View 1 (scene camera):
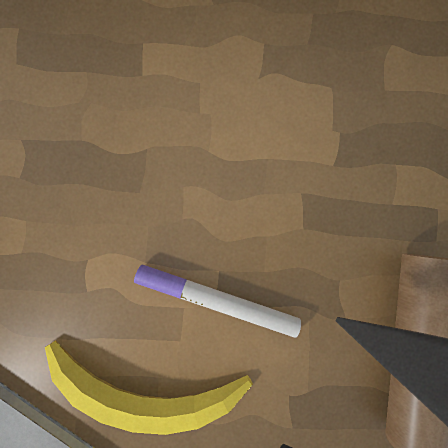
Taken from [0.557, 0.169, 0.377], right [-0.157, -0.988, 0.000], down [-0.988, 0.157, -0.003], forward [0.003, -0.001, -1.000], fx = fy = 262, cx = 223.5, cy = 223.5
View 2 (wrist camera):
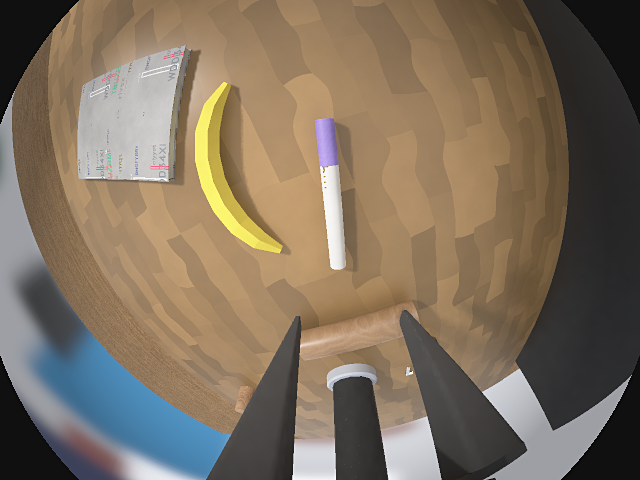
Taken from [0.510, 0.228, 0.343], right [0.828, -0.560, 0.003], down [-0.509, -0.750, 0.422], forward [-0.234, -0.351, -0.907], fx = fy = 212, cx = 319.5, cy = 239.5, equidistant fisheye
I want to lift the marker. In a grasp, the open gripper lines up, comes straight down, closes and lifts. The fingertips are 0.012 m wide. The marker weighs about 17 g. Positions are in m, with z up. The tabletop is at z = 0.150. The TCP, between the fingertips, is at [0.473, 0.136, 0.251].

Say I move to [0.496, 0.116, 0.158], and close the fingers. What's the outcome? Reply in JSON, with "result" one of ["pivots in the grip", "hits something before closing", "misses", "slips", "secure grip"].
{"result": "hits something before closing"}
